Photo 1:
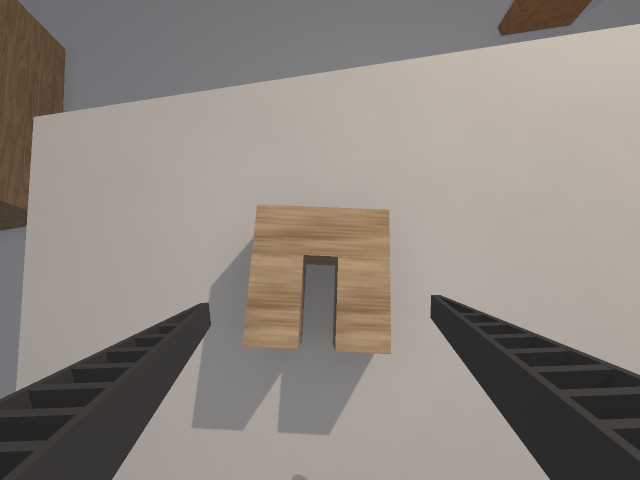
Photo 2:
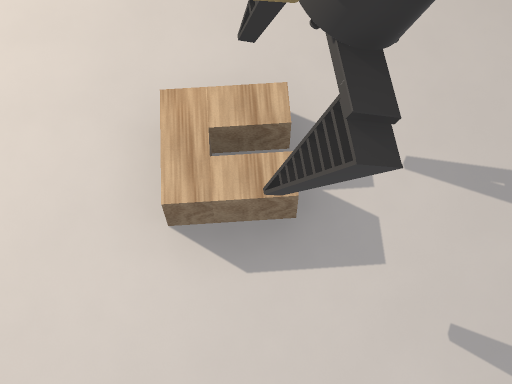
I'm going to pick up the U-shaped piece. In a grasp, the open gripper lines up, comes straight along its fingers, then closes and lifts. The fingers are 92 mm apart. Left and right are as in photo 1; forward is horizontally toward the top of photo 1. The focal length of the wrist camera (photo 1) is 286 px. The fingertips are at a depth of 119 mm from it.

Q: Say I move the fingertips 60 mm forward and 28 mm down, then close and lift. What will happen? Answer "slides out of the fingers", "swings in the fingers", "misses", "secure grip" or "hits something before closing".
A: slides out of the fingers

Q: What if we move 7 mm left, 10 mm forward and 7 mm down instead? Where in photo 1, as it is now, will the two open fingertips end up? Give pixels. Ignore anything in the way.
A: (202, 290) and (407, 283)
